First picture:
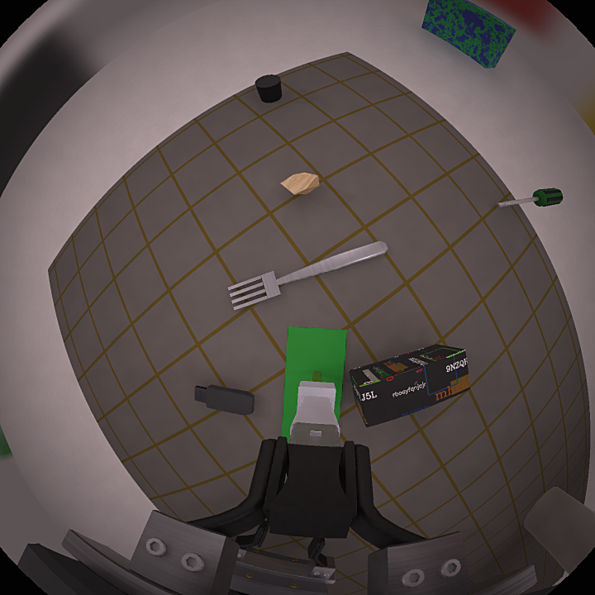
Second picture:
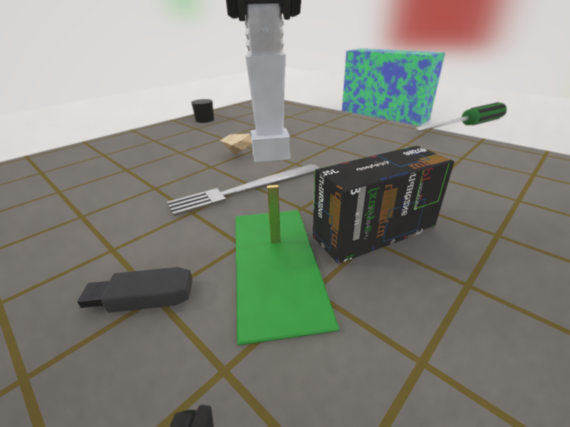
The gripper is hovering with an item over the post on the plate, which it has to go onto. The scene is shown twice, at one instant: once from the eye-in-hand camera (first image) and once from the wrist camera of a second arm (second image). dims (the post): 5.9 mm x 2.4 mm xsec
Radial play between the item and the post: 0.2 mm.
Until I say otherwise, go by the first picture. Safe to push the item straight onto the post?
Yes. It's lined up and straight, so slide it straight on.

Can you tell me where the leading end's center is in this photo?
(316, 394)

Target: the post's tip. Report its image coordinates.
(316, 385)

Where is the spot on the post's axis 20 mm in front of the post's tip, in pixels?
(316, 396)

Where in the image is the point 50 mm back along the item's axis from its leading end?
(314, 440)

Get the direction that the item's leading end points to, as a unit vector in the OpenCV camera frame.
[0.09, 0.10, 0.99]

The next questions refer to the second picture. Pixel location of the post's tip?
(272, 186)

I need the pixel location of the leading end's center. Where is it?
(271, 155)

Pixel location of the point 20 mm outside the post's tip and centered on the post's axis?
(270, 150)

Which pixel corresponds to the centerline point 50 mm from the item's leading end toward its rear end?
(264, 39)

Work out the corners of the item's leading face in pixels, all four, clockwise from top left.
(252, 151), (286, 149), (290, 159), (254, 162)

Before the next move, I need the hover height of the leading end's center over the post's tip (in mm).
17.1 mm

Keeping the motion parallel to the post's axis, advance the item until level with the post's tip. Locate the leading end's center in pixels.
(272, 186)

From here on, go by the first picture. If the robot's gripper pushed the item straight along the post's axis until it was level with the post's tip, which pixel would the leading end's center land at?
(316, 385)
